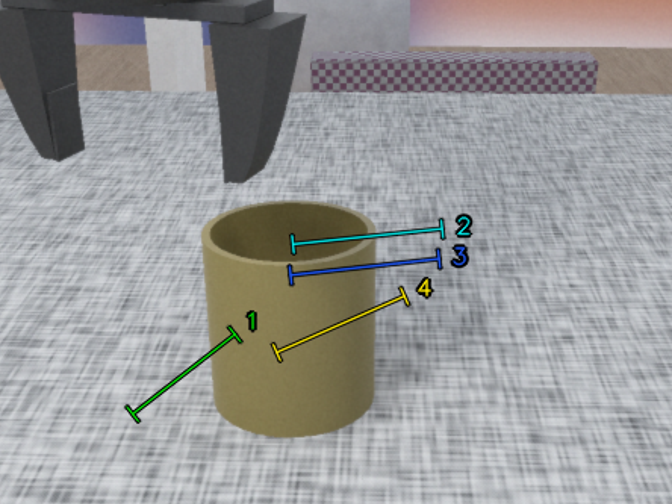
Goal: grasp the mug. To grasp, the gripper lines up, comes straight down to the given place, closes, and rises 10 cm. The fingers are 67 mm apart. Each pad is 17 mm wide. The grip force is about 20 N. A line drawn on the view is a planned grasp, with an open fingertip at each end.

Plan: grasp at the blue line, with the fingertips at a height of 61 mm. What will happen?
It's held firmly, and lifts cleanly.
